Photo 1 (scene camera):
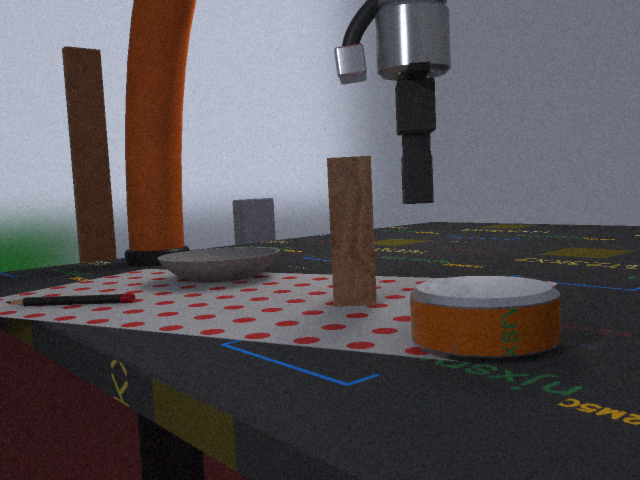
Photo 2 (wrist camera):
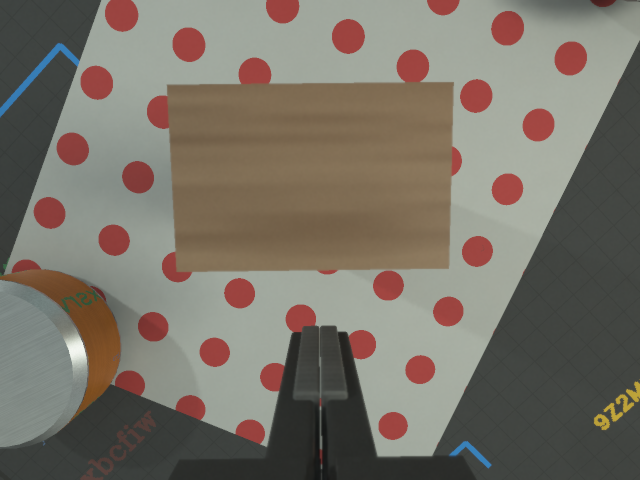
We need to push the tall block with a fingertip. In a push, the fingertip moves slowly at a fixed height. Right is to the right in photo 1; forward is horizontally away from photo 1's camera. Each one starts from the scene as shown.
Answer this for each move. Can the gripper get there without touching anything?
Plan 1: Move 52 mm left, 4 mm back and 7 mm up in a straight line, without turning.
No.
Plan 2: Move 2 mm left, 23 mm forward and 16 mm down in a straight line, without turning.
Yes.
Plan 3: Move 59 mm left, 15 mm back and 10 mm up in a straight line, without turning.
No.
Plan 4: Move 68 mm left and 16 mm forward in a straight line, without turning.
No.
